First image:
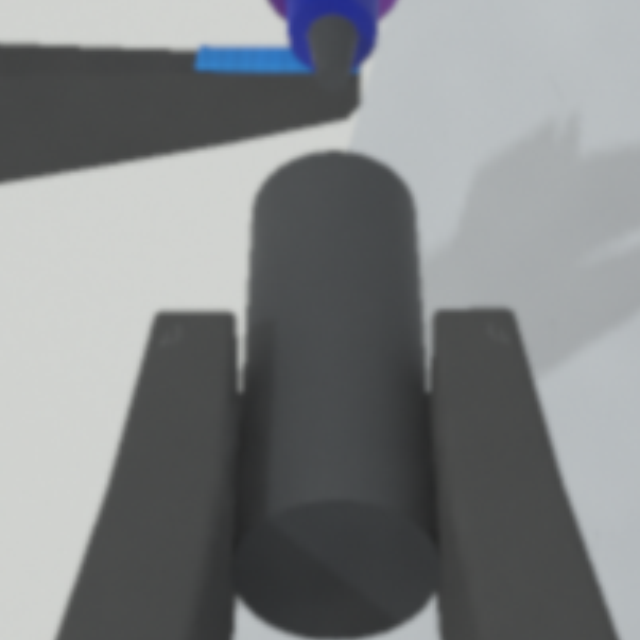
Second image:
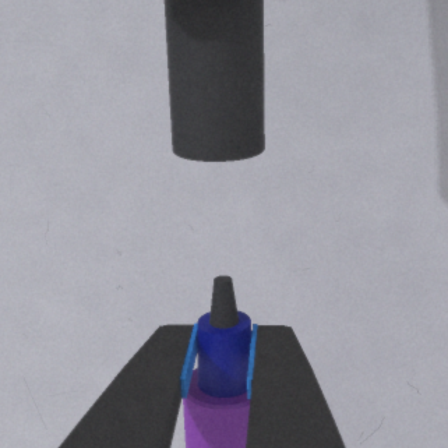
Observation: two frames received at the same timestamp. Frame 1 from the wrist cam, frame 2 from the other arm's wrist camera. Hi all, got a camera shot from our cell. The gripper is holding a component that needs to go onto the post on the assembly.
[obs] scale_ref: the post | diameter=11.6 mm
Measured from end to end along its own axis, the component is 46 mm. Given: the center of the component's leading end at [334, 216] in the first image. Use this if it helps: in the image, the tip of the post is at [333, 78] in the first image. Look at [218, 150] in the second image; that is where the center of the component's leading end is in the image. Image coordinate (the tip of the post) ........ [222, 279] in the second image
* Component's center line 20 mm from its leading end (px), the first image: [334, 350]
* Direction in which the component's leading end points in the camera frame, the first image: [-0.02, -0.59, 0.81]
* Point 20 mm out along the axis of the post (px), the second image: [219, 178]
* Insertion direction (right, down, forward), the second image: [0.00, 0.94, 0.33]
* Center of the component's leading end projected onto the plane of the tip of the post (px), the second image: [222, 279]
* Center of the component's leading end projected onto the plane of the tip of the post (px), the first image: [333, 78]
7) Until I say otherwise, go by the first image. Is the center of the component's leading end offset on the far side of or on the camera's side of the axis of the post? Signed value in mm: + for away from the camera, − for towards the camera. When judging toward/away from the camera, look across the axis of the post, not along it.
0.0
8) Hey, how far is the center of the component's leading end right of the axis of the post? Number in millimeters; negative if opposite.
0.0
